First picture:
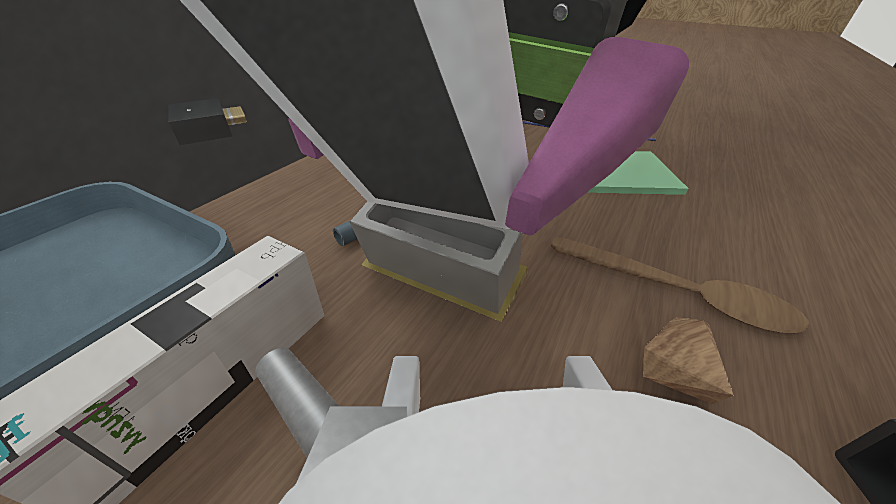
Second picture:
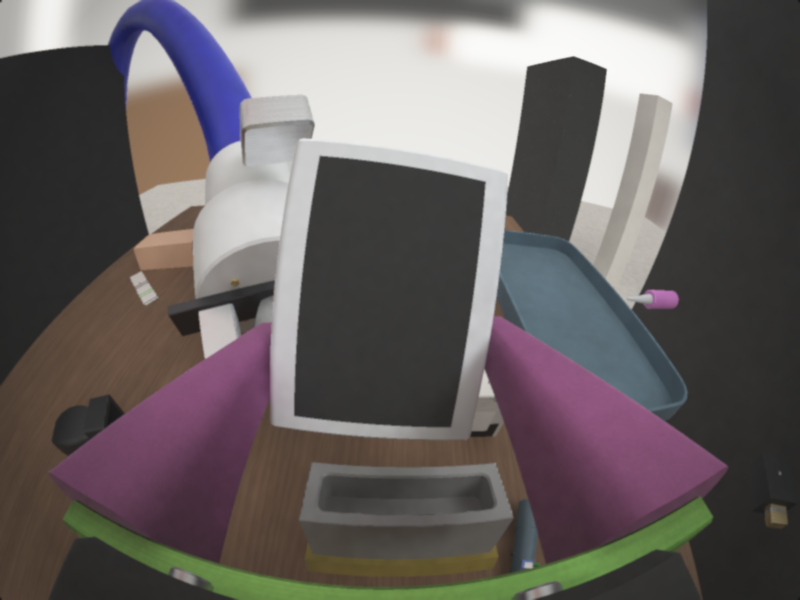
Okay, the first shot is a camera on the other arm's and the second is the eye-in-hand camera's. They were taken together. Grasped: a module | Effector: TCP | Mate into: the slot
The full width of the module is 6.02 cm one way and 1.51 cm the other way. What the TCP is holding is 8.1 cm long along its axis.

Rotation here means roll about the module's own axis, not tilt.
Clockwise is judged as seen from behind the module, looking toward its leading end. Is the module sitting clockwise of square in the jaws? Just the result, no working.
No
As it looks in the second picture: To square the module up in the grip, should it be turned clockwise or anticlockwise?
Clockwise
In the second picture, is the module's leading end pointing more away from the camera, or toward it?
Away
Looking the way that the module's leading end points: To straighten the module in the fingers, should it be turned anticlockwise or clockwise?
Clockwise
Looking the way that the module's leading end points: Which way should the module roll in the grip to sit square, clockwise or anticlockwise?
Clockwise
